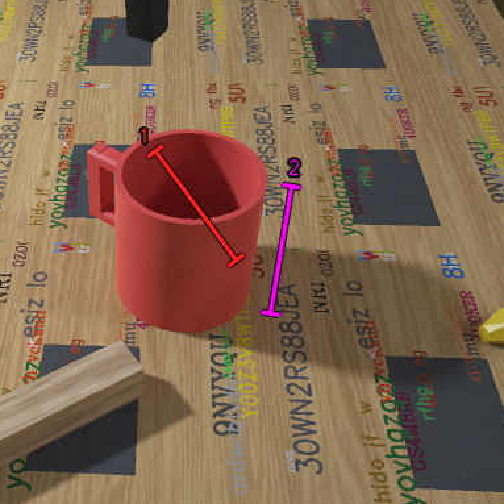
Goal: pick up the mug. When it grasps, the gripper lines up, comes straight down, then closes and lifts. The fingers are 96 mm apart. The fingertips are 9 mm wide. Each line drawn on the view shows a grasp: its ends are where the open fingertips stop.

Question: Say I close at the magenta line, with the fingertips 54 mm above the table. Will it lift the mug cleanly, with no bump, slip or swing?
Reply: No
